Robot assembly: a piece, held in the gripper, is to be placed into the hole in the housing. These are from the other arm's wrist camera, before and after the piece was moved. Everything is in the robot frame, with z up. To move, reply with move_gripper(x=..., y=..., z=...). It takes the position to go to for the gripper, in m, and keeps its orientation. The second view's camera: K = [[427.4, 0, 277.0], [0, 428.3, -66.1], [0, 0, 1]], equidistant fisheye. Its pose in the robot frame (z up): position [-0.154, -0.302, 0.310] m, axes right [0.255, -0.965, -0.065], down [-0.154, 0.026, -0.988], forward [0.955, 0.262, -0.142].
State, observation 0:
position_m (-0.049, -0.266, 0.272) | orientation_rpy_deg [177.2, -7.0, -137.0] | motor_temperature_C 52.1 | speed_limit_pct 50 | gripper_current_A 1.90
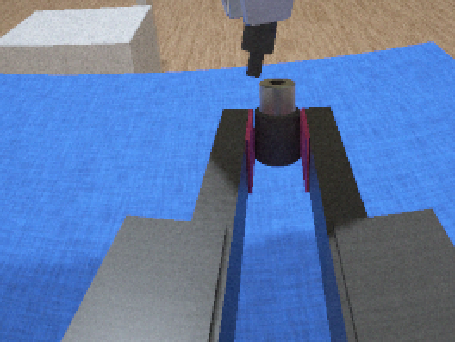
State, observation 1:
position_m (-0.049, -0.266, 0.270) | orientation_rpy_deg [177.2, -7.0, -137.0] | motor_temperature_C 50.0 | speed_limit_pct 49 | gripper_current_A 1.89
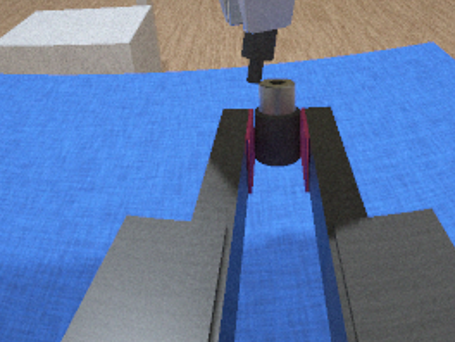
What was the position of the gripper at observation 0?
(-0.049, -0.266, 0.272)
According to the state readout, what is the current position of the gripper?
(-0.049, -0.266, 0.270)
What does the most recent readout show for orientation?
[177.2, -7.0, -137.0]
